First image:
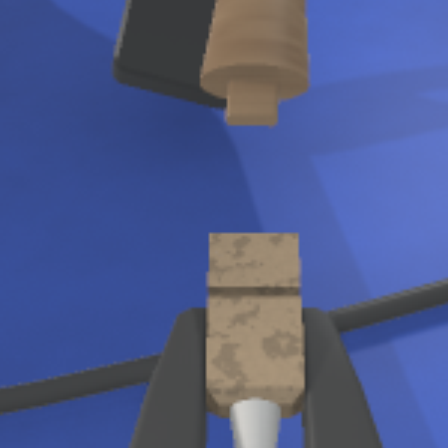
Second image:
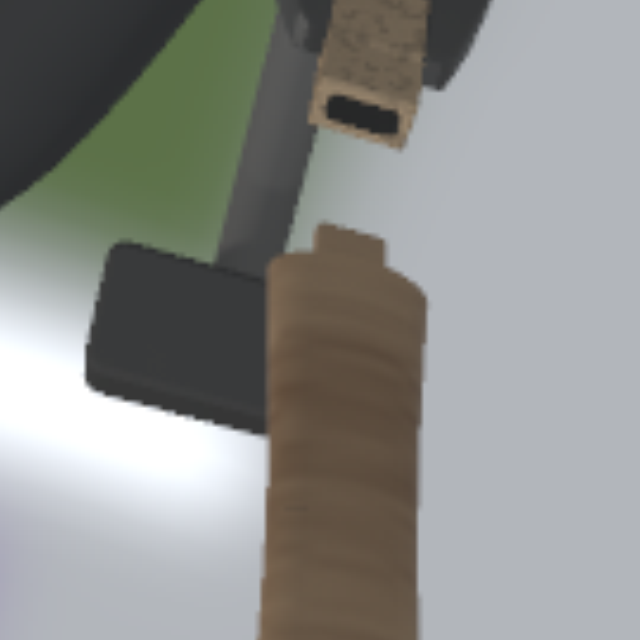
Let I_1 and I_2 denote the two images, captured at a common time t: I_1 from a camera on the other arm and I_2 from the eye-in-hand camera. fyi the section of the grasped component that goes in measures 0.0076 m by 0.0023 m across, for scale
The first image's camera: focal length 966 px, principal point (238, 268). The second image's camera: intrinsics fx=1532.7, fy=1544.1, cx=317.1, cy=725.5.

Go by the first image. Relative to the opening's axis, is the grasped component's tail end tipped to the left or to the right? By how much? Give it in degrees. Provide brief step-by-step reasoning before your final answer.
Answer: Tip at (251, 120)
20 mm back along its center line: (258, 28)
If it were straight, that would be at (250, 28)
The difference has a component of 8.5 px to the right
At about 6.34 px/mm, that's 8.5 / 6.34 = 1.3 mm
Its tail end leans asin(1.3 / 20) = 4° that way, so its tip points to the left
=> right, 4 degrees
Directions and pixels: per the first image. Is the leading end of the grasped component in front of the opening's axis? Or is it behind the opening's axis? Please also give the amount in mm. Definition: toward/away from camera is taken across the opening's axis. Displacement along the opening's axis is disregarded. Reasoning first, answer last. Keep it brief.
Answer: The first image: tip at (251, 120), opening at (253, 245)
The second image: tip at (349, 238), opening at (363, 115)
Let g be the gap along the axis, d the offset away from the first image's camera, and s the offset to the right in the first image
s ≈ -0.1 mm
In the first image it looks 18.2 mm out along the axis: 0.8 g - 0.6 d = 18.2
In the second image it looks 11.7 mm out along the axis: 0.54 g - 0.83 d + 0.16 s = 11.7
Solving: g = 23.8 mm, d = 1.3 mm
=> behind, 1.3 mm
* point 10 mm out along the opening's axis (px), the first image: (252, 186)
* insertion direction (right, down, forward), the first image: [0.00, 0.81, -0.58]
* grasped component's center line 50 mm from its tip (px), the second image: (340, 625)
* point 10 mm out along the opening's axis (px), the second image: (356, 169)
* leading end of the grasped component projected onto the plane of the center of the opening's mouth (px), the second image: (366, 103)
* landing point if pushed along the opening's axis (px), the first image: (252, 252)
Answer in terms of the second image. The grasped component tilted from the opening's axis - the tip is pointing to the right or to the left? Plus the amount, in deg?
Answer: left, 4 degrees
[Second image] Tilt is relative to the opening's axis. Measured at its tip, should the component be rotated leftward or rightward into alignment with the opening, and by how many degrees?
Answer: Rightward, 4°
